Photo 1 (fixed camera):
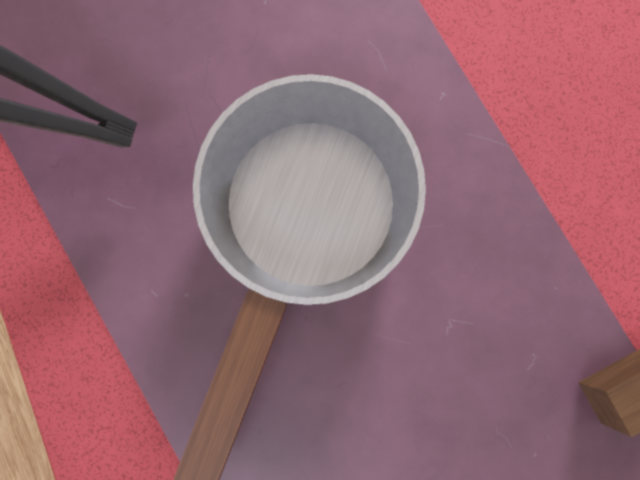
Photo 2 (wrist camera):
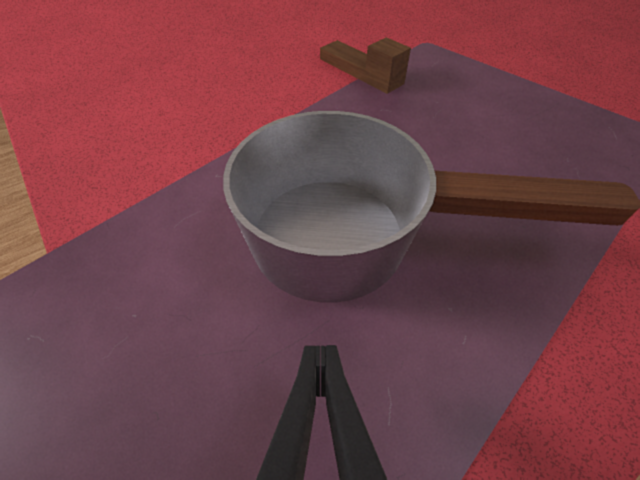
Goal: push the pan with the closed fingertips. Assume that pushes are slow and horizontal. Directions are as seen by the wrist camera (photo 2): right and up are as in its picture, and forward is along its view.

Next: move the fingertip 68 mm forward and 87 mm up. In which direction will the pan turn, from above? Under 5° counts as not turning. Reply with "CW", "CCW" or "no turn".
CW

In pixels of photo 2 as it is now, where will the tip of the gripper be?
(320, 189)

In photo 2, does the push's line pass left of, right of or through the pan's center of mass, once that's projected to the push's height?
Left of it
